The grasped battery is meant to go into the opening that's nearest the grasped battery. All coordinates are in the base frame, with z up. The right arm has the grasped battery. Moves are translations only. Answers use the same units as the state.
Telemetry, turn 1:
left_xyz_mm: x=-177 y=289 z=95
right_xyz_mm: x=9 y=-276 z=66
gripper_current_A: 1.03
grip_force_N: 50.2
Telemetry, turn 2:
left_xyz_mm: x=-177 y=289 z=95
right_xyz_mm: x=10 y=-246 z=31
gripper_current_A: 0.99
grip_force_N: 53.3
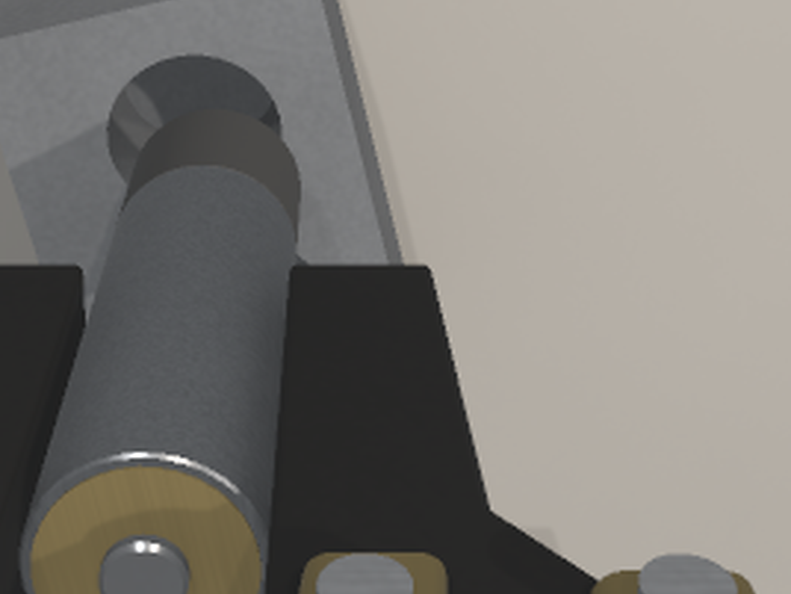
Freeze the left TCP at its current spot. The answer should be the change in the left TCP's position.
x=0 y=0 z=0
